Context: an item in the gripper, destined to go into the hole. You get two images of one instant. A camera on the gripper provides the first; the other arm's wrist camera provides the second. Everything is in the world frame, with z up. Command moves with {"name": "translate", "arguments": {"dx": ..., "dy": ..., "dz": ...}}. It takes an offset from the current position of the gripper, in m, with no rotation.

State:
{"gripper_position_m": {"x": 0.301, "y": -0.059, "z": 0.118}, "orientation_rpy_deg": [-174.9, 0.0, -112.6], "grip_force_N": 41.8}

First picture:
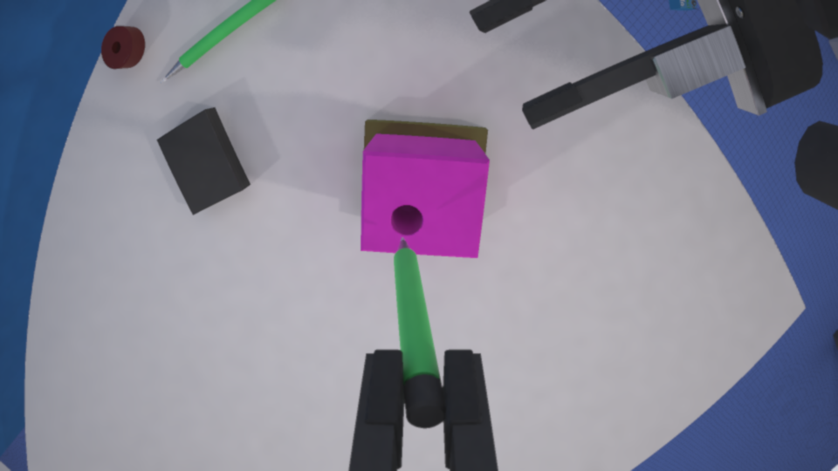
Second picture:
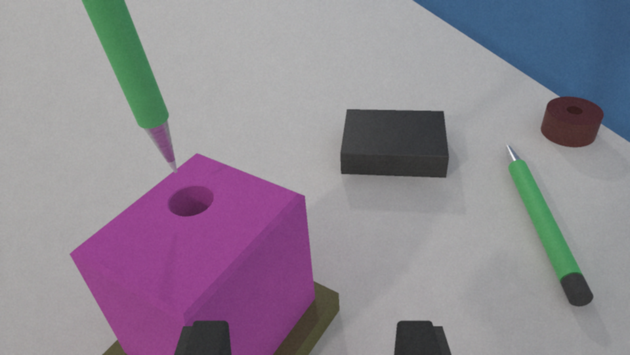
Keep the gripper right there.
{"name": "translate", "arguments": {"dx": 0.000, "dy": 0.000, "dz": 0.000}}
